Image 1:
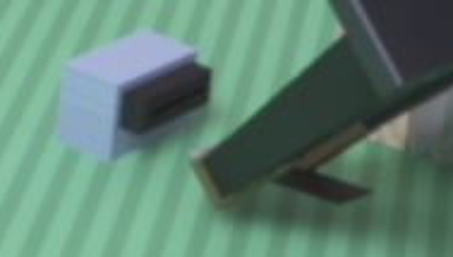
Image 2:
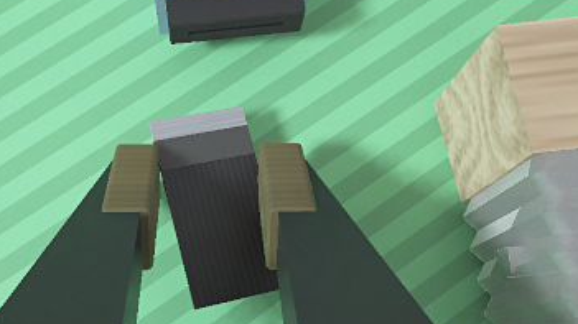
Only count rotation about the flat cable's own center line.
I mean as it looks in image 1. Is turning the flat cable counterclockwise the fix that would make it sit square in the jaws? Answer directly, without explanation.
Yes
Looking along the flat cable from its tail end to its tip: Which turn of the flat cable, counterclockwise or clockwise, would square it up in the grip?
Counterclockwise
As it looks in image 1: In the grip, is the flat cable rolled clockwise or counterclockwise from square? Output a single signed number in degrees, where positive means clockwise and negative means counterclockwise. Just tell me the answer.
13
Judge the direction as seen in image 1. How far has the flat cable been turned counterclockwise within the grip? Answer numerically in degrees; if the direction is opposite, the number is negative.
-13
